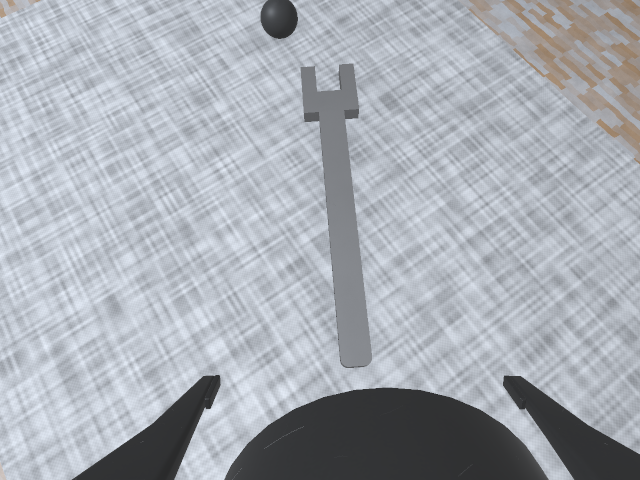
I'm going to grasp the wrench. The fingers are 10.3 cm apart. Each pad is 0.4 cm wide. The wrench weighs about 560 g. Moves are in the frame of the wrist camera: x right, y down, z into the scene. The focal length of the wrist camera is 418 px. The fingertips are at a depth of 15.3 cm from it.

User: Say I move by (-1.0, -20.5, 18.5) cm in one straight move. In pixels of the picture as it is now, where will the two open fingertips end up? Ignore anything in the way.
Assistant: (262, 50) and (390, 48)

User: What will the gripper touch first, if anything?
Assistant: Nothing
